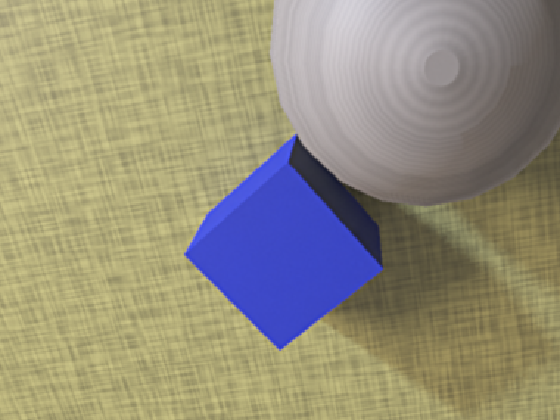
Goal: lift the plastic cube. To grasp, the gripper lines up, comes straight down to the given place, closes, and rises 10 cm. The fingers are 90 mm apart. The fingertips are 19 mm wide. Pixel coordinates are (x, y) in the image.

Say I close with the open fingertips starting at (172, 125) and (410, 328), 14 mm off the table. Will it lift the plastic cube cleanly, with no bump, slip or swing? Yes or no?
Yes
